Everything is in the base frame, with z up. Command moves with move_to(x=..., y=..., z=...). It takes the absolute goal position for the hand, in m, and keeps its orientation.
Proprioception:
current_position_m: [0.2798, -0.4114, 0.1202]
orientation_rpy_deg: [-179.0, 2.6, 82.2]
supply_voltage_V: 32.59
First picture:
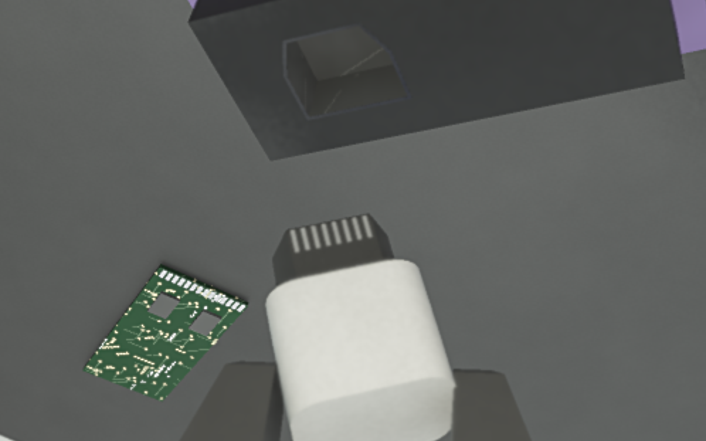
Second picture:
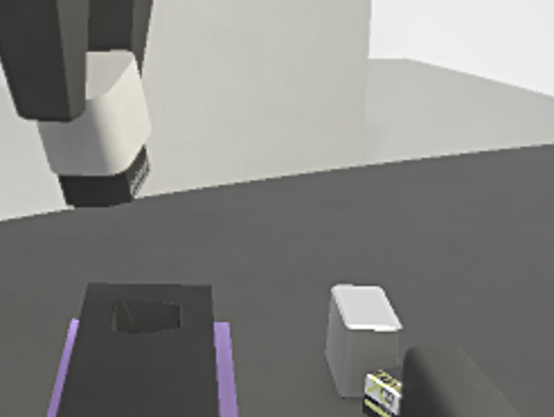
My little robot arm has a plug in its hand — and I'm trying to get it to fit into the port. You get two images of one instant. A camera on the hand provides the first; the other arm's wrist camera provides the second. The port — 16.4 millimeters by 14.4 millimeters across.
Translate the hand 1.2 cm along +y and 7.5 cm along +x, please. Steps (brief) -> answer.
Now at [0.2798, -0.4114, 0.1202]
Move by [0.0750, 0.0120, 0.0000]
x: 0.2798 + 0.0750 = 0.3548
y: -0.4114 + 0.0120 = -0.3994
z: 0.1202 + 0.0000 = 0.1202
=> move_to(x=0.3548, y=-0.3994, z=0.1202)
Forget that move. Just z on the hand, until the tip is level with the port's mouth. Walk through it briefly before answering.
Now at [0.2798, -0.4114, 0.1202]
Move by [0.0000, 0.0000, -0.0292]
x: 0.2798 + 0.0000 = 0.2798
y: -0.4114 + 0.0000 = -0.4114
z: 0.1202 - 0.0292 = 0.0910
=> move_to(x=0.2798, y=-0.4114, z=0.0910)
